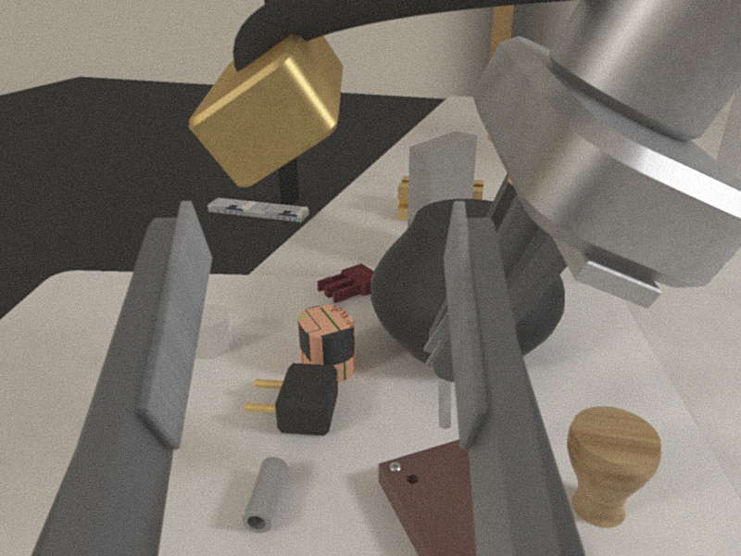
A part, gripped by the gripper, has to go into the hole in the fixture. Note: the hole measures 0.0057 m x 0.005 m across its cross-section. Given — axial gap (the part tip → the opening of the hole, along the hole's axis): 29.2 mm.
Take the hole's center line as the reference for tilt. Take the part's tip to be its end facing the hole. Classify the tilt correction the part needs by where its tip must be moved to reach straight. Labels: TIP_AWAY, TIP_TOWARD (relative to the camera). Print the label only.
TIP_AWAY
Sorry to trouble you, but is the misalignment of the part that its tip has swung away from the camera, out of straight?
No
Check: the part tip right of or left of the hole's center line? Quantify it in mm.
Right, 12.2 mm
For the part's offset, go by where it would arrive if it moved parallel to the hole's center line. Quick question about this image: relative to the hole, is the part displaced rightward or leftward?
It's displaced rightward.
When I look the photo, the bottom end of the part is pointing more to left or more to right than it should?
right
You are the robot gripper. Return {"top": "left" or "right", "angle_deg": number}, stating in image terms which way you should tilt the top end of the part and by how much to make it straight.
{"top": "right", "angle_deg": 3}
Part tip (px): (445, 425)
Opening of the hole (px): (412, 479)
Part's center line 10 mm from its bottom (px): (444, 403)
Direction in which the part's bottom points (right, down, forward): [0.04, 0.95, 0.31]
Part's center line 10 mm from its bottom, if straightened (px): (446, 406)
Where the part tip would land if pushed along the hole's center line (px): (441, 479)
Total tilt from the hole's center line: 10°
